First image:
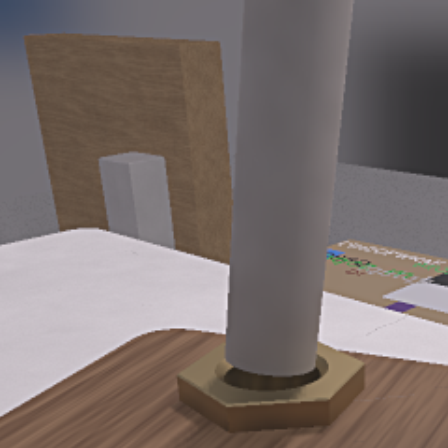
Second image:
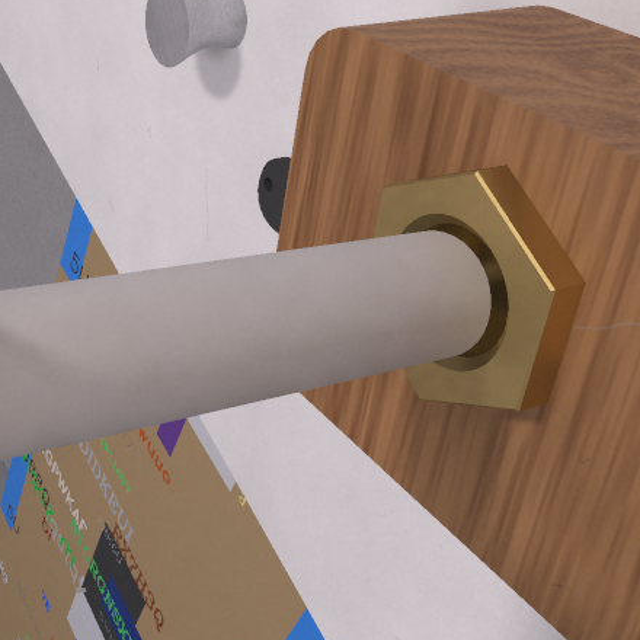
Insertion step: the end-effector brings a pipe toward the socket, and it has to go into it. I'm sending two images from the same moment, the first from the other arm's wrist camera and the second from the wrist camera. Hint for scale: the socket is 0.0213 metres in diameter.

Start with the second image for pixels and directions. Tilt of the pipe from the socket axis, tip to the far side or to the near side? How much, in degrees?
far side, 8°
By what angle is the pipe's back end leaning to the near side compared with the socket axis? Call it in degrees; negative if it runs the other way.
8
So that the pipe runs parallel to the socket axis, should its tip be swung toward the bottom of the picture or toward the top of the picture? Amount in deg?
up, 2°
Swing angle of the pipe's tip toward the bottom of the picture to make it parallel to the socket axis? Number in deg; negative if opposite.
-2
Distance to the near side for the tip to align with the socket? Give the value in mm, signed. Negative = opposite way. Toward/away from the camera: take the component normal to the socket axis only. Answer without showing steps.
0.3
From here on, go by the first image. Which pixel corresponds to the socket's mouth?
[272, 367]
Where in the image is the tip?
[270, 360]
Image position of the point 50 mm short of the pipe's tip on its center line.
[290, 108]
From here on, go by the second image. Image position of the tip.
[436, 293]
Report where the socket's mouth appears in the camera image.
[445, 292]
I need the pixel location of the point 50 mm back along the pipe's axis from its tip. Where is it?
[180, 341]
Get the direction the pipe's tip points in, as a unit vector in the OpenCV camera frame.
[0.85, -0.10, 0.51]
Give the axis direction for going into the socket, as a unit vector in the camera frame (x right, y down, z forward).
[0.91, -0.16, 0.39]
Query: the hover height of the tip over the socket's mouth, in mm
1.6 mm
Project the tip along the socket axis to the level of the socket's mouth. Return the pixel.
[444, 292]
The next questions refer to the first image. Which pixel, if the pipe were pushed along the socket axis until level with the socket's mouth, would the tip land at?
[270, 367]
